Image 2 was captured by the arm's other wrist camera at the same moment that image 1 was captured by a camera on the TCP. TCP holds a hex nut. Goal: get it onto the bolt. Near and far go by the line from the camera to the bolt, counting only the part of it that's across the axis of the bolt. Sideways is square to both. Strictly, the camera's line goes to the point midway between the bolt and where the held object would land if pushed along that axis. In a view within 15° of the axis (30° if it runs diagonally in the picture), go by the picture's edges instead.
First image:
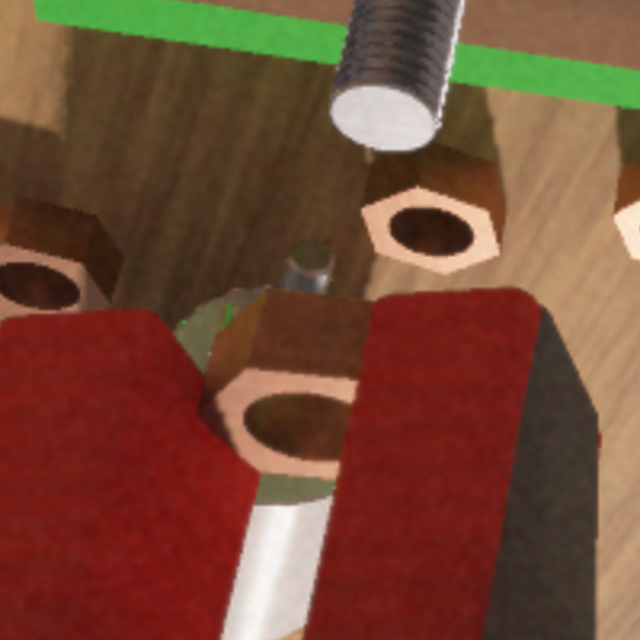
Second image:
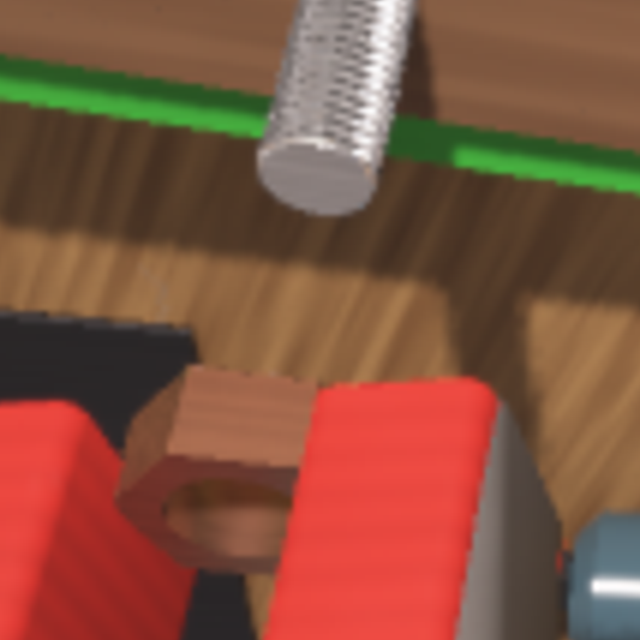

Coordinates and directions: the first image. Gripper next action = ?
It's lined up and straight, so push it straight on.
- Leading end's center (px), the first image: (331, 346)
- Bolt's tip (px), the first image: (383, 119)
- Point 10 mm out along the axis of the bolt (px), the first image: (359, 222)
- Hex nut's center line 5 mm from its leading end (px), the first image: (317, 406)
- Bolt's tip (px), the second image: (316, 179)
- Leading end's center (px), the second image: (260, 429)
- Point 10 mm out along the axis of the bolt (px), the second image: (290, 292)
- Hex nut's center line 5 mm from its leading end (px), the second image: (245, 495)
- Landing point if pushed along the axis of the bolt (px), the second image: (317, 180)
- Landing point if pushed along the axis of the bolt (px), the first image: (382, 118)
